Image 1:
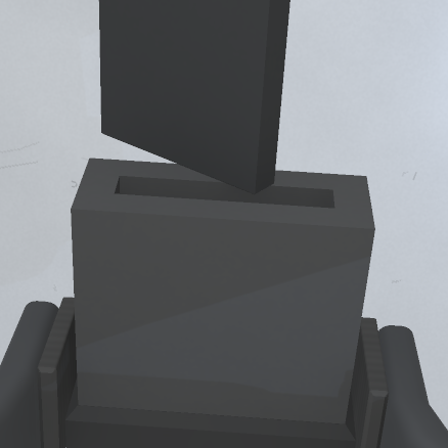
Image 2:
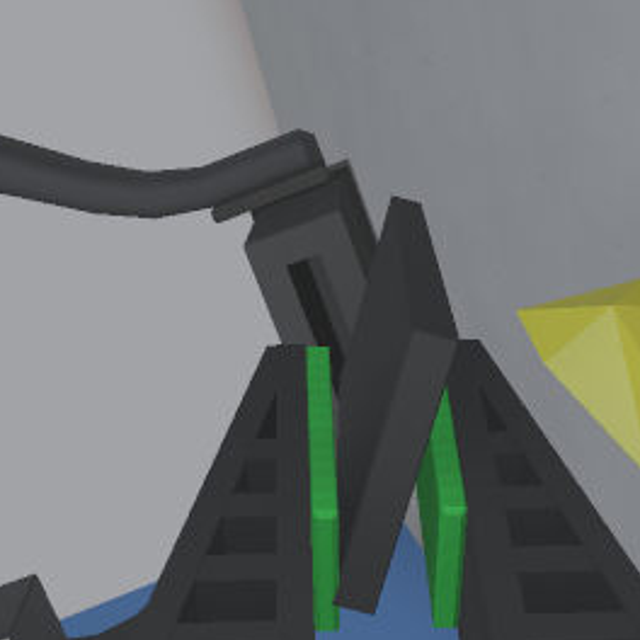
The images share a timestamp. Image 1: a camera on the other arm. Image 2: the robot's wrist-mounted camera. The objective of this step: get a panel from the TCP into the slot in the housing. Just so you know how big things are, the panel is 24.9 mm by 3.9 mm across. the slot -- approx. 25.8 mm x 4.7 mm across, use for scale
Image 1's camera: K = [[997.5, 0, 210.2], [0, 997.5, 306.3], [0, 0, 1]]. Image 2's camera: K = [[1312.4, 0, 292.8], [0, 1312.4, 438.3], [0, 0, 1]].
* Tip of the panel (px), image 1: (184, 158)
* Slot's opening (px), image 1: (225, 191)
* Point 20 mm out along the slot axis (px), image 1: (234, 24)
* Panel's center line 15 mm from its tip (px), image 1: (188, 41)
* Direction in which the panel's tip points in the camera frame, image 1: [-0.04, 0.83, 0.56]
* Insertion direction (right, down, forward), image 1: [-0.04, 0.83, 0.56]
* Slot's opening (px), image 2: (337, 349)
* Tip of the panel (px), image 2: (379, 291)
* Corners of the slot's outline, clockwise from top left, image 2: (285, 265), (319, 253), (386, 429), (353, 440)
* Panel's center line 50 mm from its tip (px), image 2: (387, 406)
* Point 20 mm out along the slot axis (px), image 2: (334, 393)
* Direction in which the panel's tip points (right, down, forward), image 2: [0.05, -0.33, 0.94]
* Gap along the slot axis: 0.2 mm
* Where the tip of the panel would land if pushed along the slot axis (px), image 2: (379, 290)
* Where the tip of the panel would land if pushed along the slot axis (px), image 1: (184, 159)

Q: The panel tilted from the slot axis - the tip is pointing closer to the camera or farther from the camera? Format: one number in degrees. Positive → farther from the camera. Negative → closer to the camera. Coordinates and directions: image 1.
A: 0

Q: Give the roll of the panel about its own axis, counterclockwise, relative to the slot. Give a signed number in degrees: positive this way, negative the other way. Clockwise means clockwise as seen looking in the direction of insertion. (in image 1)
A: -36

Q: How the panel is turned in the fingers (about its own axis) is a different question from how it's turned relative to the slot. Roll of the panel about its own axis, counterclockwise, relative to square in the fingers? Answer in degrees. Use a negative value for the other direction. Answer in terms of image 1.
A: -16

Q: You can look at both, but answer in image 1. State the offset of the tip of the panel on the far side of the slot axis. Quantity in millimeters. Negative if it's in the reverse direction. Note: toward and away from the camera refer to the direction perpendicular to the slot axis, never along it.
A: 8.2

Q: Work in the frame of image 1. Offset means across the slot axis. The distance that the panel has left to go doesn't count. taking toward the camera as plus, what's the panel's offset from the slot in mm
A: -8.2 mm

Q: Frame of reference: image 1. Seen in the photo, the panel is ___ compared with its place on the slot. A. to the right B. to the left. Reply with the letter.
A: B

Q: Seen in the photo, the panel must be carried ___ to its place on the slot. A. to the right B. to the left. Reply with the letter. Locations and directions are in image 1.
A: A
